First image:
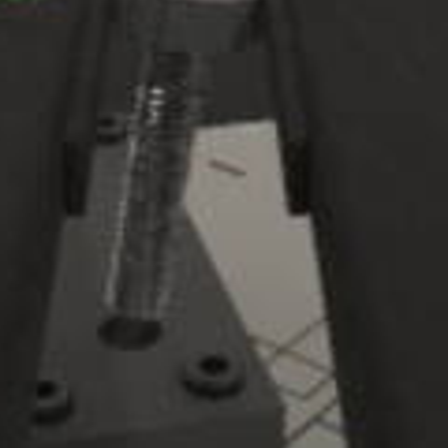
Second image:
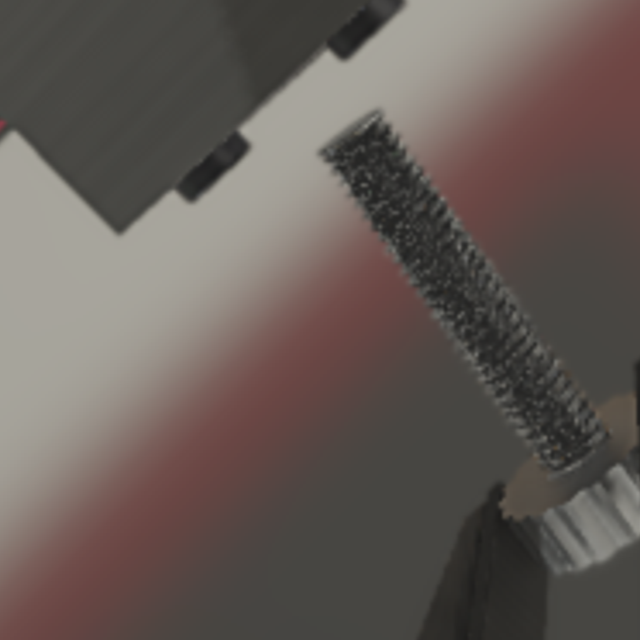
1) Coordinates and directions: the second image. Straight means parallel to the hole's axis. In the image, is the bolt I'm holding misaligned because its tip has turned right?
Yes
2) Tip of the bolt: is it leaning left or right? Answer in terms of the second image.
Right.
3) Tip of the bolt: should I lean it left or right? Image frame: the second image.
Left.
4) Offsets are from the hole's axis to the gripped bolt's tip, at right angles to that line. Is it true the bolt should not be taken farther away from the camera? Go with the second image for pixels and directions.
No
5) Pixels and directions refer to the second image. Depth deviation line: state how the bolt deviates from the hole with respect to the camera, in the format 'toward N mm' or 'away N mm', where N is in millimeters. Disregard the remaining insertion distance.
toward 3.3 mm
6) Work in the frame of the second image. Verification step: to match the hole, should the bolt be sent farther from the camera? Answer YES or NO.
YES
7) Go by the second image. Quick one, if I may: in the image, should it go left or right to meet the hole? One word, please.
right
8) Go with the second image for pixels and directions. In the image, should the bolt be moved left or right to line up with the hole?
Right
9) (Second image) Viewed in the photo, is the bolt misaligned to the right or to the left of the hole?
Left
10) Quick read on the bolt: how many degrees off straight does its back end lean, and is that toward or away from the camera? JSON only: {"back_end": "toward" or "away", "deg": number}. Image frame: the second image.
{"back_end": "away", "deg": 3}
